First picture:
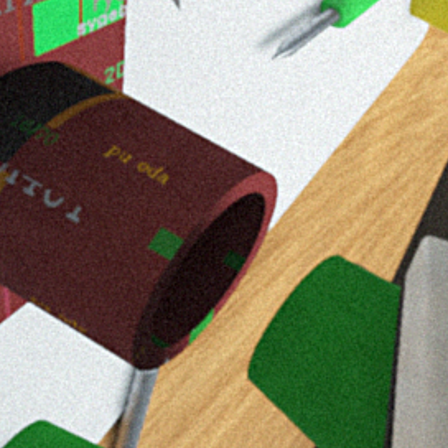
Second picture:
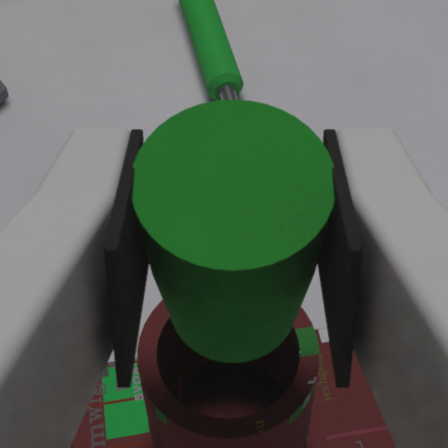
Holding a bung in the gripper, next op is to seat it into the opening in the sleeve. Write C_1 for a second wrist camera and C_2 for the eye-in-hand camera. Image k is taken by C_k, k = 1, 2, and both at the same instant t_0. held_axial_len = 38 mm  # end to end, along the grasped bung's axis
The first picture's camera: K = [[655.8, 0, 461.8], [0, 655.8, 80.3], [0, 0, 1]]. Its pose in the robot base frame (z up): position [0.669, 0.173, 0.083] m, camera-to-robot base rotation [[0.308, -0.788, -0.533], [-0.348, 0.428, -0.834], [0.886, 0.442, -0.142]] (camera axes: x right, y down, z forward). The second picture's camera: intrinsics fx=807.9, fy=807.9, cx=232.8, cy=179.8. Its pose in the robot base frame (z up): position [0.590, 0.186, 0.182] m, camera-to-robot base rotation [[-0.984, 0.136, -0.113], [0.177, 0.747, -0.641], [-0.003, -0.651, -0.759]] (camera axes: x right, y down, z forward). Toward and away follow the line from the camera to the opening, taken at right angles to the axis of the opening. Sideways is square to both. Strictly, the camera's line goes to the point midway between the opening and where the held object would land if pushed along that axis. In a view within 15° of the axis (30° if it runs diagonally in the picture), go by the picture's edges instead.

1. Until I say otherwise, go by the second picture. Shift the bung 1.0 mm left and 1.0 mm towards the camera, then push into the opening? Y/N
No. Swing the bung's rear end 6.7° away from the camera, pivoting on its leading end. Then make that move, and guide it straight in.
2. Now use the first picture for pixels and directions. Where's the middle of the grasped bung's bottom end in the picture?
(297, 316)
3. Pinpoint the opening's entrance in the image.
(213, 267)
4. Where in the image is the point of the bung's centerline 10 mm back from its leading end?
(348, 353)
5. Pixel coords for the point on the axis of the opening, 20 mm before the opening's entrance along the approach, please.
(321, 330)
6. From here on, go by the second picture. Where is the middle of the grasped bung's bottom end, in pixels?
(233, 301)
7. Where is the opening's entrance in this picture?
(228, 350)
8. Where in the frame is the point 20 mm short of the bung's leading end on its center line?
(233, 244)
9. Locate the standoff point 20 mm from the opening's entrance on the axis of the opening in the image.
(227, 292)
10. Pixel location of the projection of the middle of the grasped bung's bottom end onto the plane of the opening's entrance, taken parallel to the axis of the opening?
(233, 345)
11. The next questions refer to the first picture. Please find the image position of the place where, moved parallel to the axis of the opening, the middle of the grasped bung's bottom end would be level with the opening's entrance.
(216, 269)
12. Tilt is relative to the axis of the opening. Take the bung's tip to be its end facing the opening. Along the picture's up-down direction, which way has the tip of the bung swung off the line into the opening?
Upward
